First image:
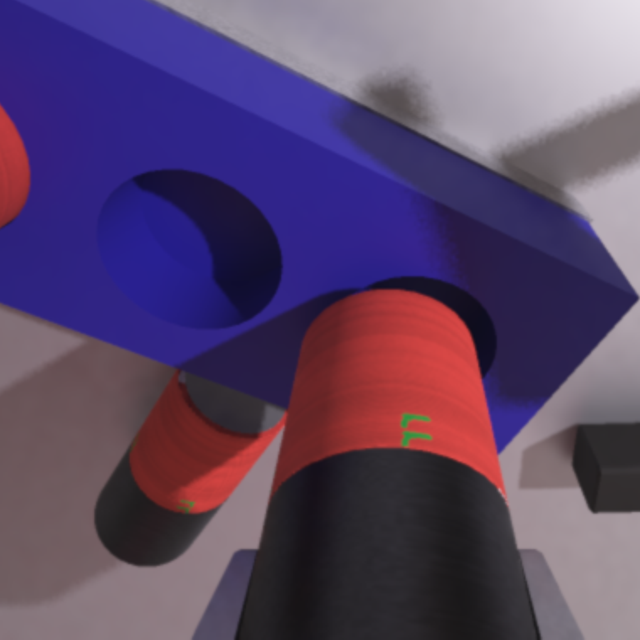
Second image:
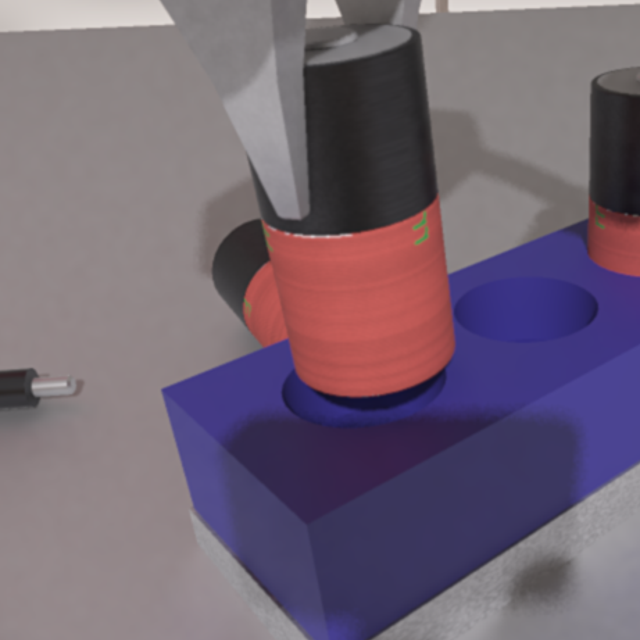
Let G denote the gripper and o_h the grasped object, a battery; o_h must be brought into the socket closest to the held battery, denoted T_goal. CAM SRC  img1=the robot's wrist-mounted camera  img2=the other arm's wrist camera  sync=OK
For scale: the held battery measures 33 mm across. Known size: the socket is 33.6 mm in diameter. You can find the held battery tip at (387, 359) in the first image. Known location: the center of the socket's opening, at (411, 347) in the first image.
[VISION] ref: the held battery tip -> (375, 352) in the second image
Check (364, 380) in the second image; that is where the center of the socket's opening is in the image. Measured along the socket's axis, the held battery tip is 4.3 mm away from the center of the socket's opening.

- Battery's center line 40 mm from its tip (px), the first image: (387, 582)
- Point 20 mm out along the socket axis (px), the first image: (412, 427)
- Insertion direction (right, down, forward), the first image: [0.03, -0.48, 0.88]
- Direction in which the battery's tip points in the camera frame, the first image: [0.00, -0.50, 0.87]
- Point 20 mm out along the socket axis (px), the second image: (352, 292)
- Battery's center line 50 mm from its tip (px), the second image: (334, 108)
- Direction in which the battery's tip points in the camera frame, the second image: [0.09, 0.85, 0.52]
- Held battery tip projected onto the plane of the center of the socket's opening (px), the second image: (377, 370)
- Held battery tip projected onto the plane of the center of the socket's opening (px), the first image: (388, 344)

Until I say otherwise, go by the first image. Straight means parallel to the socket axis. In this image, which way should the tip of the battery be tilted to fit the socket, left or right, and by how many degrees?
Right, 2 degrees

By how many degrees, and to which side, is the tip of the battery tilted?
2° to the left

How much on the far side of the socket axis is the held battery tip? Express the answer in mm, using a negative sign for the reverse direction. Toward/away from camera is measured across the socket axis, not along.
-0.6

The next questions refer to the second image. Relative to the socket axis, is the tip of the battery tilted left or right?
Right

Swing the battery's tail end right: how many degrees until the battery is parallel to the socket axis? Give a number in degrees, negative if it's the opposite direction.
2
